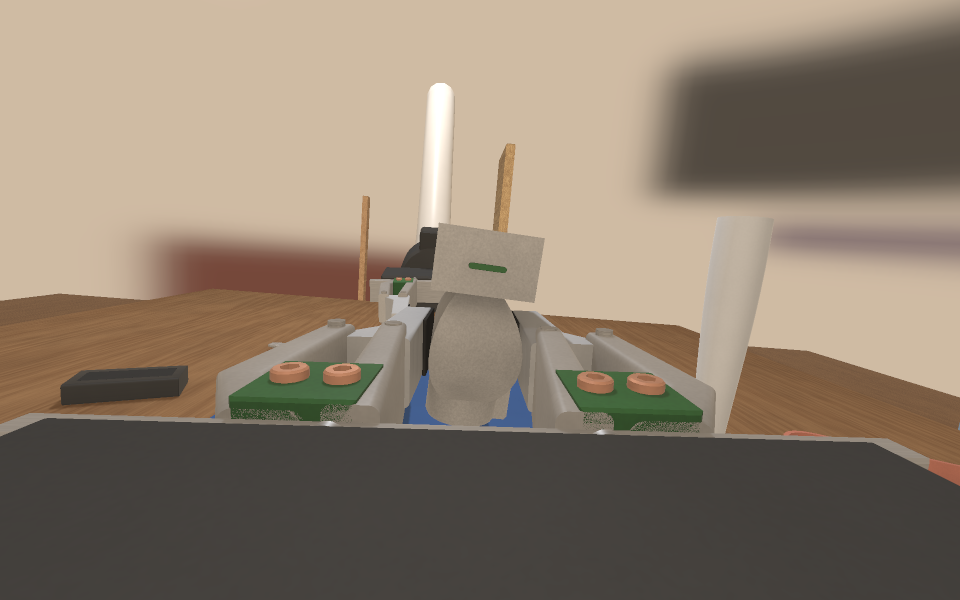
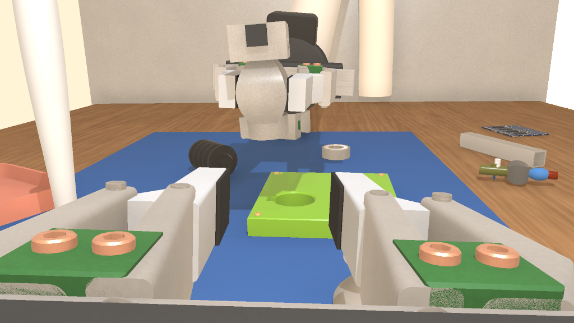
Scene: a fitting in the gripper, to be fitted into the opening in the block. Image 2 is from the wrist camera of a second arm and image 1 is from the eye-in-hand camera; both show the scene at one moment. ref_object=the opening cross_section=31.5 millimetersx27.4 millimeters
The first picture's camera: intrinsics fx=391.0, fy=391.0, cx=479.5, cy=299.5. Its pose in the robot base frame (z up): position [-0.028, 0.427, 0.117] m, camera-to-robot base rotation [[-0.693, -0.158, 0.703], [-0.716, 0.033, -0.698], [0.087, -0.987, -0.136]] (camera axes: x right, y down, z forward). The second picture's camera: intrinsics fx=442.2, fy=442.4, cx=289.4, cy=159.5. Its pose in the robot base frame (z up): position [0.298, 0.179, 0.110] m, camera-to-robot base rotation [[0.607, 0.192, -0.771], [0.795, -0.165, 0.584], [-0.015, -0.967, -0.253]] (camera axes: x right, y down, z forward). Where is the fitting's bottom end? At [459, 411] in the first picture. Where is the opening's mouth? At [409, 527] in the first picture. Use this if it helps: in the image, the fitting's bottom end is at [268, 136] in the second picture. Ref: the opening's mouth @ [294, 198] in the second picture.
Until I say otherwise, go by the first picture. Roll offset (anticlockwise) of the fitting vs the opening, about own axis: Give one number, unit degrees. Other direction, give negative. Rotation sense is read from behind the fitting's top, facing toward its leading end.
4
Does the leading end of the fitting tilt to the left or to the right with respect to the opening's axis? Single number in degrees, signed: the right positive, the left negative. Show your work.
Leading end at [459, 411]
50 mm back along its center line: [478, 279]
If it were straight, that would be at [470, 278]
The difference has a component of 7.5 px to the right
At about 2.8 px/mm, that's 7.5 / 2.8 = 2.7 mm
Its top leans asin(2.7 / 50) = 3° that way, so its leading end points to the left
Answer: -3
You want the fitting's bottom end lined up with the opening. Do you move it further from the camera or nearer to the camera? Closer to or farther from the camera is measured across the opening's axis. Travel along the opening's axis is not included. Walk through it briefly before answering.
The first picture: leading end at [459, 411], opening at [409, 527]
The second picture: leading end at [268, 136], opening at [294, 198]
Let g be the gap along the axis, d the offset away from the first picture's camera, and s the offset to the right in the first picture
s ≈ 15.1 mm
In the first picture it looks 37.4 mm out along the axis: 0.78 g + 0.62 d - 0.04 s = 37.4
In the second picture it looks 39.1 mm out along the axis: 0.94 g - 0.34 d + 0.01 s = 39.1
Solving: g = 43.7 mm, d = 6.3 mm
Answer: Nearer
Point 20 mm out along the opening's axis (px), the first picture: [413, 477]
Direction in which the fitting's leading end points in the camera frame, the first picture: [-0.14, 0.98, 0.13]
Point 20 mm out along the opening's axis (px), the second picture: [293, 169]
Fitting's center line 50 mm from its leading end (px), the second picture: [262, 54]
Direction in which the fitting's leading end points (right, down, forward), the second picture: [0.07, 0.97, 0.25]
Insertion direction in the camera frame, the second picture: [0.02, 0.97, 0.25]
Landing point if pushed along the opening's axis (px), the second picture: [270, 201]
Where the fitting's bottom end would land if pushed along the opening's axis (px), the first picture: [450, 517]
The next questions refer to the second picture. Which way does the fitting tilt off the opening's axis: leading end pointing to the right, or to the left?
Right
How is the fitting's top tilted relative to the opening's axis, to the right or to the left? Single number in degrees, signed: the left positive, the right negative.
3
